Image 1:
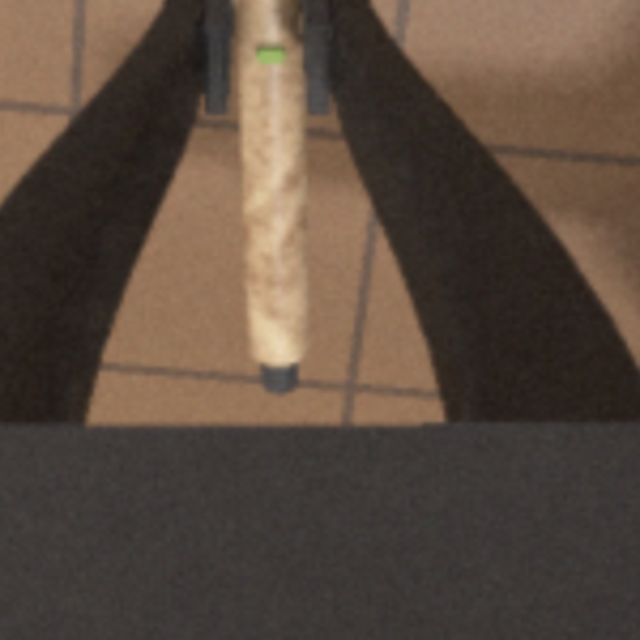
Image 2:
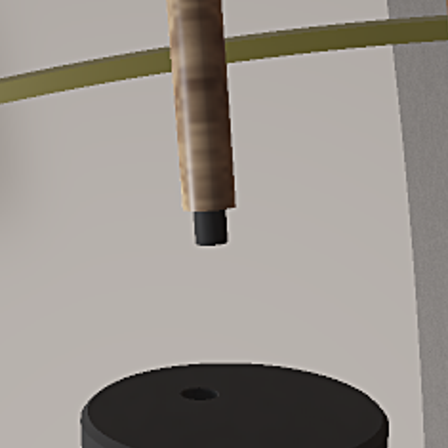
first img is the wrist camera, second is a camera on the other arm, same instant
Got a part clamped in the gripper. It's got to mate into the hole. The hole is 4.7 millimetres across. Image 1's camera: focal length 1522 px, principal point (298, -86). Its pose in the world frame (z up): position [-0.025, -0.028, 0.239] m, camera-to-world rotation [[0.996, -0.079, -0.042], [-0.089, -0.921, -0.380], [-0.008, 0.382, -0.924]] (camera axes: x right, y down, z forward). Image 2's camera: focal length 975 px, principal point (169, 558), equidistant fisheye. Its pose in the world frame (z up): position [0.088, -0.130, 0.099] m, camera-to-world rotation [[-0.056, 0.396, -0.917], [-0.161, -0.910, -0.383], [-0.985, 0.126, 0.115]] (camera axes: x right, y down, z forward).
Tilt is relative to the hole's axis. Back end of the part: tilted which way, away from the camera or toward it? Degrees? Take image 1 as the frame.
Toward the camera, 4°

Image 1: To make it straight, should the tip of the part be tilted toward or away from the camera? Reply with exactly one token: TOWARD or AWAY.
TOWARD

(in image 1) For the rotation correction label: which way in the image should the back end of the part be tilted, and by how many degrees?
Right, 2°

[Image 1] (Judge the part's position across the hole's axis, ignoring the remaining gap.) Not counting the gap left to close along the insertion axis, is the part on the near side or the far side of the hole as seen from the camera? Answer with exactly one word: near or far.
far

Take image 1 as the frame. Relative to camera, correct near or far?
Near
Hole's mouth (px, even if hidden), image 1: (302, 547)
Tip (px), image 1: (280, 383)
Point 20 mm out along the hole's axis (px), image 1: (304, 388)
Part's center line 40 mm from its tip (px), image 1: (270, 50)
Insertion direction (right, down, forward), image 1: [-0.01, 0.97, 0.23]
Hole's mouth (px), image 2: (199, 393)
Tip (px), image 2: (211, 243)
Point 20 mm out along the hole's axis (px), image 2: (200, 244)
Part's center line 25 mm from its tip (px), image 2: (197, 50)
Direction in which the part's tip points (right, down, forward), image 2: [0.08, 0.89, 0.45]
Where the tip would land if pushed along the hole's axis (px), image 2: (210, 387)
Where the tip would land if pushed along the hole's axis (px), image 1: (279, 539)

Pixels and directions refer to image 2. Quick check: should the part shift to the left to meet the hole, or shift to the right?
It should shift to the left.
